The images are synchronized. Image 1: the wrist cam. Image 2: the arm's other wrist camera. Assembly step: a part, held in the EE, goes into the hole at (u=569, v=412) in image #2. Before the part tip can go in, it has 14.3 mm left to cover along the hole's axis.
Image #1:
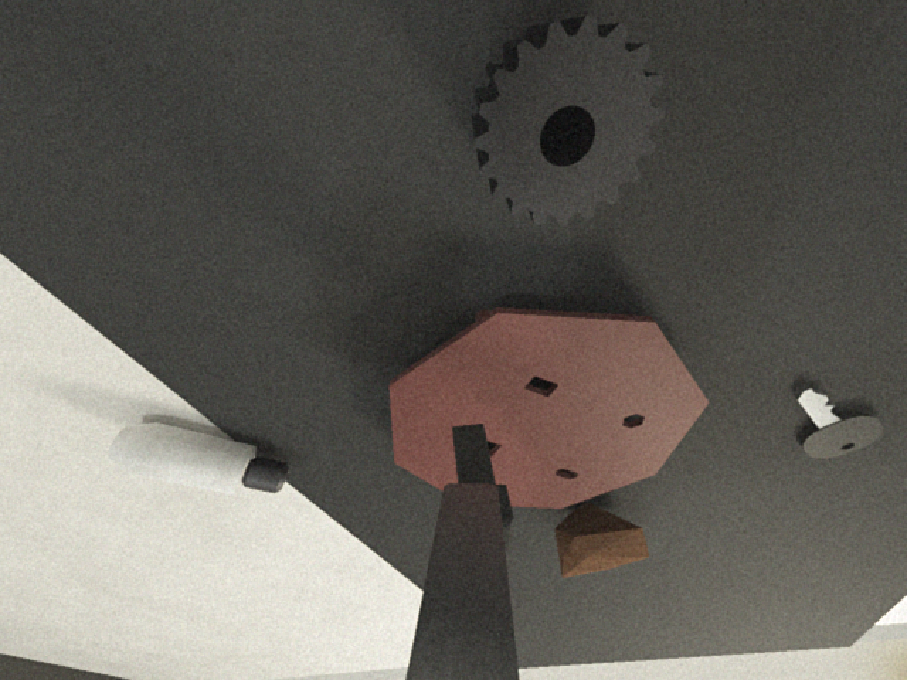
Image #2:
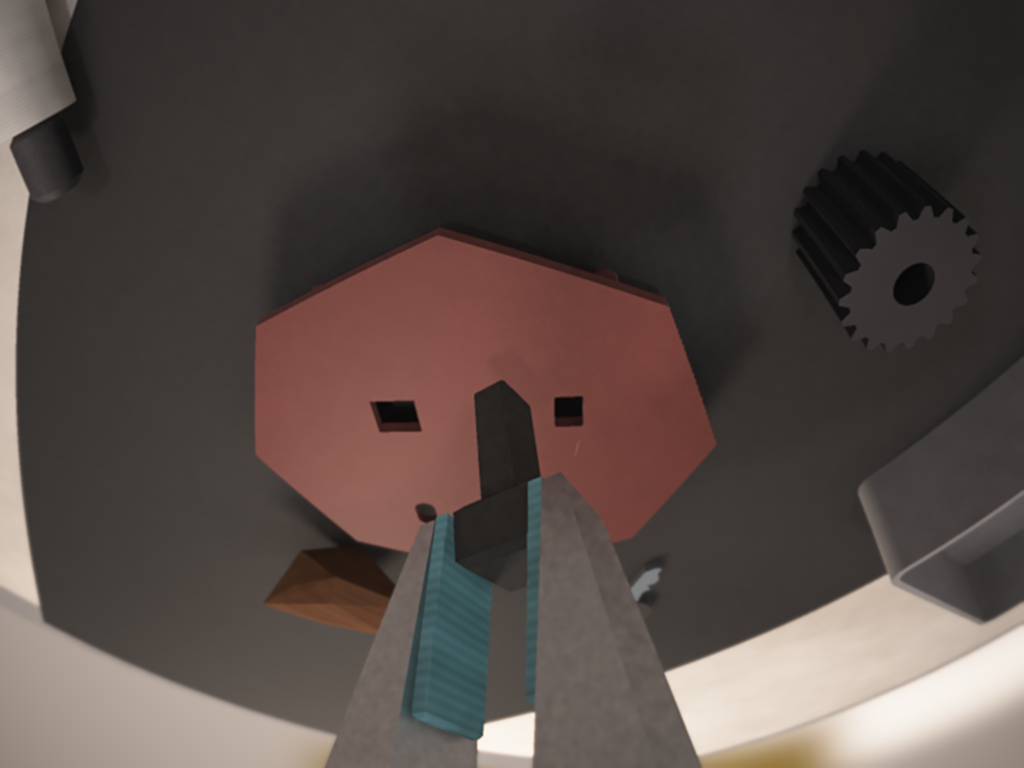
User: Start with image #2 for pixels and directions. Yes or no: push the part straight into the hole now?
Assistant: No. Tilt the part's tail end 6° to the left and 3° nearer to the camera, pivoting on its leading end. Turn it 29° clockwise, as seen from its tail end. Shift the part 11 mm to the right and 18 mm further from the camera. Then slide it straight in.
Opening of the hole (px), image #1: x=541, y=386
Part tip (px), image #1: x=468, y=432
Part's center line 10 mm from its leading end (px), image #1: x=473, y=465
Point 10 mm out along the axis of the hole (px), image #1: x=548, y=415
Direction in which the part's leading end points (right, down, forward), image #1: [-0.09, -0.57, 0.82]
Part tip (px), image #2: x=502, y=401
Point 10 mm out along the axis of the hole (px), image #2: x=571, y=453
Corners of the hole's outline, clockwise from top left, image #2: x=553, y=396, x=584, y=395, x=583, y=426, x=554, y=427
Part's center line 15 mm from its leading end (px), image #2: x=512, y=486
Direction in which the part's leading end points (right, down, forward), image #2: [-0.09, -0.71, 0.70]
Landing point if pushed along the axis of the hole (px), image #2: x=505, y=339
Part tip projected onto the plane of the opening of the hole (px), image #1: x=467, y=390

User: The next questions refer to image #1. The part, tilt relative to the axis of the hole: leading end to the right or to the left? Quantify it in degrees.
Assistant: Left, 6°

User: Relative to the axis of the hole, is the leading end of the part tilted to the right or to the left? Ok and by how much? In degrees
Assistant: Left, 6°
